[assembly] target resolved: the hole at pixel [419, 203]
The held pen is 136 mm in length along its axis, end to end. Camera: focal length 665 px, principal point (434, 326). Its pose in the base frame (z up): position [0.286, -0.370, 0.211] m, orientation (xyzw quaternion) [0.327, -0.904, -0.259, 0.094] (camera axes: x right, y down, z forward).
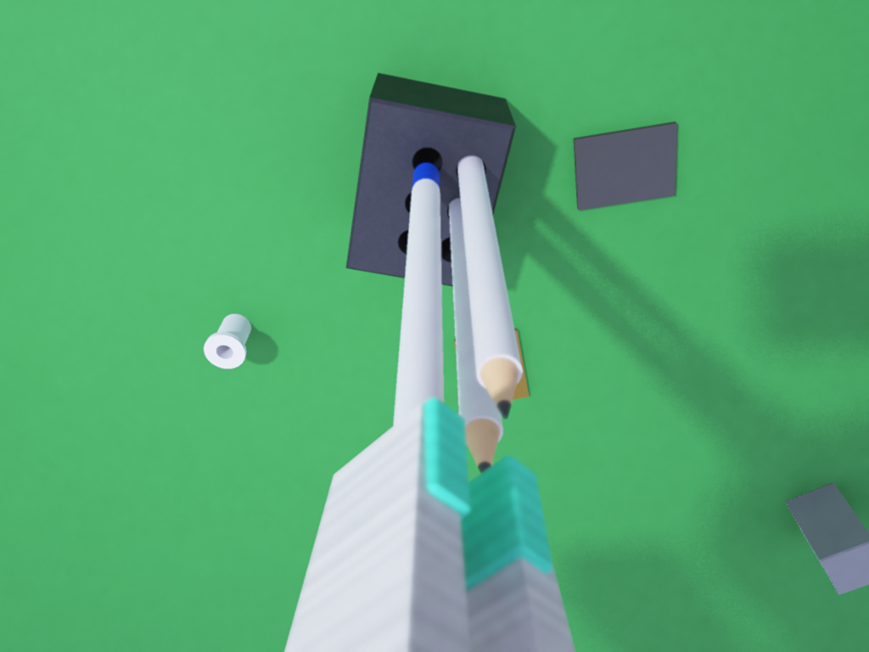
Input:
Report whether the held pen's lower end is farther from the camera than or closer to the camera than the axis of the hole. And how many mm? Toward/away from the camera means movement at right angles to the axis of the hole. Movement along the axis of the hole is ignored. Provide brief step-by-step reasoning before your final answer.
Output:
Leading end at (426, 174), hole at (419, 203)
Gap along the axis ≈ 2.8 mm
Pushed straight in, it lands at (426, 171)
Its miss has a component of 33.1 px closer to the camera
Scale that way ≈ 3.42 px/mm
Offset = 33.1 / 3.42 = 9.7 mm
Final answer: Closer, 9.7 mm
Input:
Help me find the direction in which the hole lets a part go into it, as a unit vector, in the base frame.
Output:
[0.00, 0.00, -1.00]
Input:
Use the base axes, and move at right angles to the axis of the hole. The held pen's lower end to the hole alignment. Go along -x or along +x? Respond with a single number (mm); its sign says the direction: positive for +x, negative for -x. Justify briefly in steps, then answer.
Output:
Move right ≈ -1.6 mm, along [-0.80, -0.60, 0.00]
Move farther from the camera ≈ 9.7 mm, along [-0.60, 0.80, 0.00]
x: -1.6 × -0.8 + 9.7 × -0.6 = -4.5 mm
Final answer: -4.5
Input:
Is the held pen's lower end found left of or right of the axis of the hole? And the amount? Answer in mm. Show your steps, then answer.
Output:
Leading end at (426, 174), hole at (419, 203)
Gap along the axis ≈ 2.8 mm
Pushed straight in, it lands at (426, 171)
Its miss has a component of 5.8 px right
Scale that way ≈ 3.57 px/mm
Offset = 5.8 / 3.57 = 1.6 mm
Final answer: Right, 1.6 mm
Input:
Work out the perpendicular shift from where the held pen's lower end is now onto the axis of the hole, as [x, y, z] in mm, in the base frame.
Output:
[-4.5, 8.7, 0.0]
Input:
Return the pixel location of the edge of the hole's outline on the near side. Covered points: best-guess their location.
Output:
(420, 189)
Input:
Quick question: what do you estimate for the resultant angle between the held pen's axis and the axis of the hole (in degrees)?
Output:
0°
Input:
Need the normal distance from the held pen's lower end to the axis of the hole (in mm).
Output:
9.8 mm
